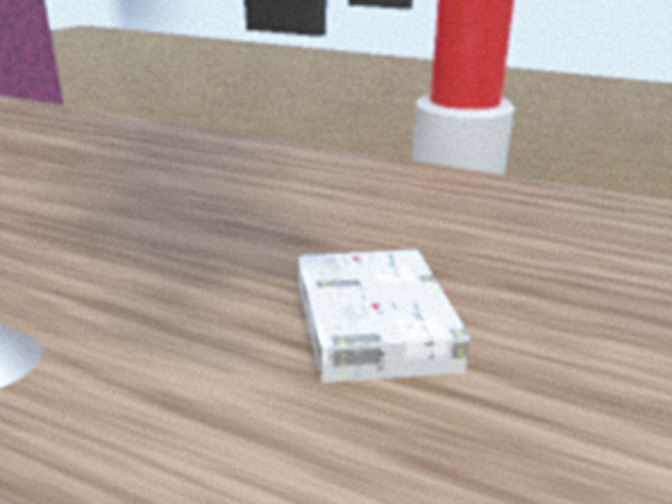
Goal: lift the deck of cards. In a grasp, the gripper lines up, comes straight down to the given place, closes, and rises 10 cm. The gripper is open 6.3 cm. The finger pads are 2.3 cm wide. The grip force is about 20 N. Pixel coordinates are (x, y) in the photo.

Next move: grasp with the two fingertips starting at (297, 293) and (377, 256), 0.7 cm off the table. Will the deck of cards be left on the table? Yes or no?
Yes
